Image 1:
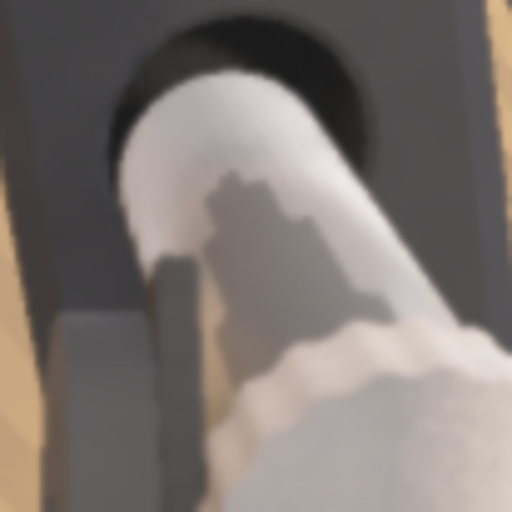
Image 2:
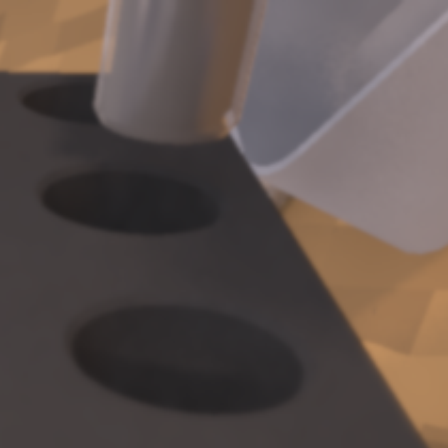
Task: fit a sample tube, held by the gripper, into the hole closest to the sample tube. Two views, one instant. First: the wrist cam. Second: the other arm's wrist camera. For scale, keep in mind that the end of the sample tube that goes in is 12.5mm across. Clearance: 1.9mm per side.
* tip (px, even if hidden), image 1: [222, 174]
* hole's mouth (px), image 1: [238, 150]
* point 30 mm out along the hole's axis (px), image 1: [310, 275]
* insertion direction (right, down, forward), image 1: [0.04, -0.40, 0.91]
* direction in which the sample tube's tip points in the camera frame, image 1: [0.04, -0.40, 0.91]
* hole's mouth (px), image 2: [130, 196]
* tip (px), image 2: [164, 121]
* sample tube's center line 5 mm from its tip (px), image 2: [175, 62]
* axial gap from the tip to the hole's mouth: 7 mm
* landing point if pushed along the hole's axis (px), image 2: [150, 198]
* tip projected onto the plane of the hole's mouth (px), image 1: [209, 149]
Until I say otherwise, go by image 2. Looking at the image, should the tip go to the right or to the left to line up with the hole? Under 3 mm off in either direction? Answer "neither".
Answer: neither
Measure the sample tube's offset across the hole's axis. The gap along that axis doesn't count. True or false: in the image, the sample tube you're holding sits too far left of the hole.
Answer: False
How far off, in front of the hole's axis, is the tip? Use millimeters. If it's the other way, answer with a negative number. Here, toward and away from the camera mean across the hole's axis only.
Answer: 0
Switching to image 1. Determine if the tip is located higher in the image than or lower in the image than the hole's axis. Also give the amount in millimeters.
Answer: 0 mm
